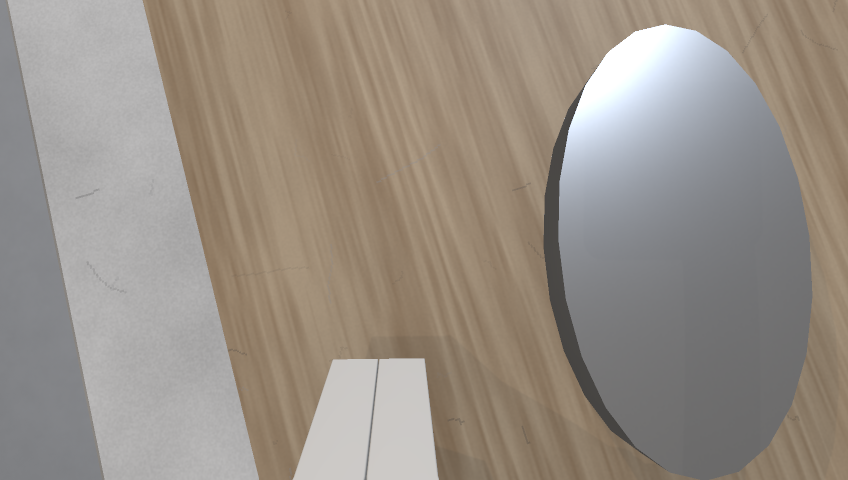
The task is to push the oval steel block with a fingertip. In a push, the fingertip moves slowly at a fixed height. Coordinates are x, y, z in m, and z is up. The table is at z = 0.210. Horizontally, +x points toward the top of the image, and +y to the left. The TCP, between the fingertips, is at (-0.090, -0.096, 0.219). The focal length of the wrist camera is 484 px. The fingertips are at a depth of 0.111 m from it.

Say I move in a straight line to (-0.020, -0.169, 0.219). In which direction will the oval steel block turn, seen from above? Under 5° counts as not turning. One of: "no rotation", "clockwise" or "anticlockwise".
clockwise
